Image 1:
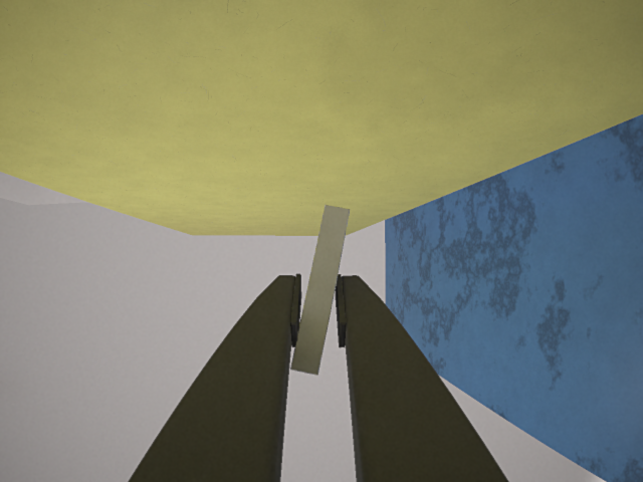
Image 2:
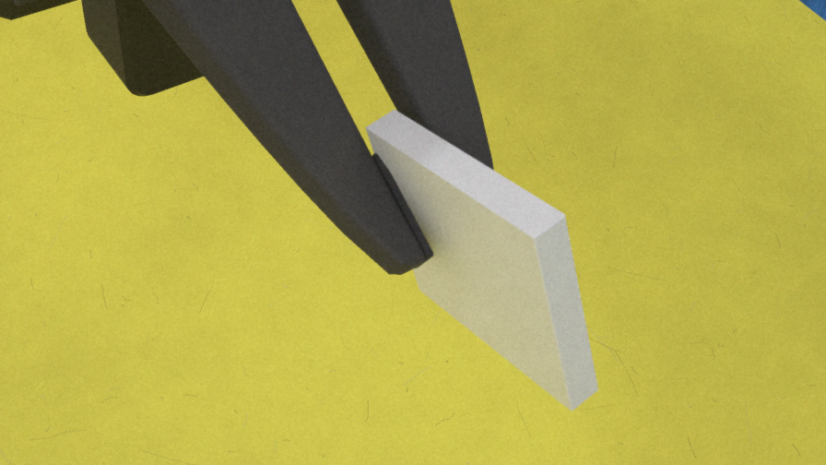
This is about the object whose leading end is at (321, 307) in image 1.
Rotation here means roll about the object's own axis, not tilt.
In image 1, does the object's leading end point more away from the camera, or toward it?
away
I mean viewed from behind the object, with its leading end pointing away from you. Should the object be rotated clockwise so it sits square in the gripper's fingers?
no
